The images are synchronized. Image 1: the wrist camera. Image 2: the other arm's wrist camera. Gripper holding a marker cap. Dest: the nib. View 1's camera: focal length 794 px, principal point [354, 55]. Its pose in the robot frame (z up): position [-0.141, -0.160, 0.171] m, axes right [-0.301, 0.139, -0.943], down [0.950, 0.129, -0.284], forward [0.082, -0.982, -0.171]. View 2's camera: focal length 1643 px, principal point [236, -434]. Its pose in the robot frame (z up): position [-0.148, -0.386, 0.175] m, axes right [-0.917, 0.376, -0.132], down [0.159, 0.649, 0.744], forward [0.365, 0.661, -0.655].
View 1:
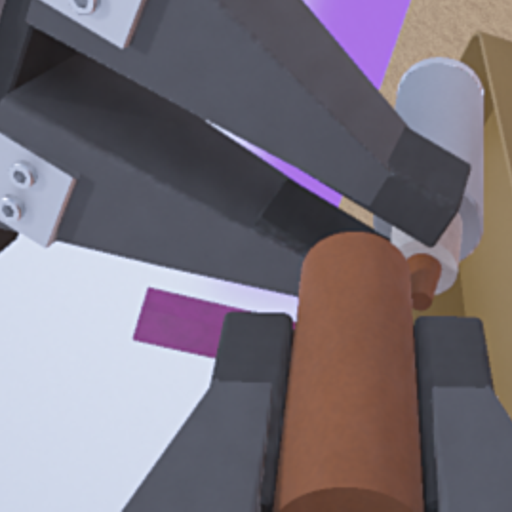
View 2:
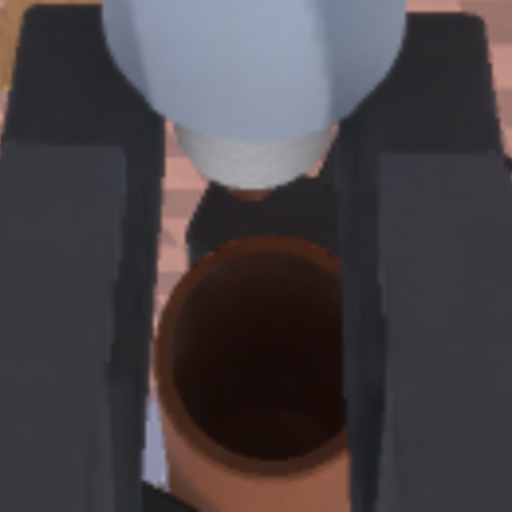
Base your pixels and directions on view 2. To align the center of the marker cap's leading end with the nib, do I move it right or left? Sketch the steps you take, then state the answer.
Leading end at [270, 351], nib at [250, 177]
Gap along the axis ≈ 2.7 mm
Pushed straight on, it lands at [271, 332]
Its miss has a component of 24.2 px right
Scale that way ≈ 14.03 px/mm
Offset = 24.2 / 14.03 = 1.7 mm
So: Left
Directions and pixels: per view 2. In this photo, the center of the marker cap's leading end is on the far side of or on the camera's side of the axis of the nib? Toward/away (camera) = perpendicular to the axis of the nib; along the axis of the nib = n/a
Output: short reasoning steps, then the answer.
View 2: leading end at [270, 351], nib at [250, 177]
View 1: leading end at [355, 273], nib at [419, 301]
Let g be the gap along the axis, d the offset away from view 2's camera, and s the offset to the right in view 2
s ≈ 1.7 mm
In view 2 it looks 11.3 mm out along the axis: 0.52 g - 0.86 d + 0.01 s = 11.3
In view 1 it looks -2.8 mm out along the axis: 0.66 g + 0.29 d - 0.69 s = -2.8
Solving: g = 2.6 mm, d = -11.5 mm
So: Camera's side
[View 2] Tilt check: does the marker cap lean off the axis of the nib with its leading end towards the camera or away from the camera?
Towards
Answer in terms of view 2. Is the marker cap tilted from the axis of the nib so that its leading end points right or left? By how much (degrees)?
Left, 1°
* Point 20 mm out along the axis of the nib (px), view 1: [409, 404]
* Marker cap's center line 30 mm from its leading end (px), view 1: [350, 450]
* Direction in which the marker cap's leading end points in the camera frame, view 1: [0.02, -0.45, 0.89]
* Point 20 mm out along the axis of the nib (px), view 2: [248, 312]
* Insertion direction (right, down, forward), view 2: [0.00, -0.78, -0.62]
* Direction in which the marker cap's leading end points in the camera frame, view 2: [-0.01, -0.70, -0.72]
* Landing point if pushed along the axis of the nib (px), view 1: [358, 262]
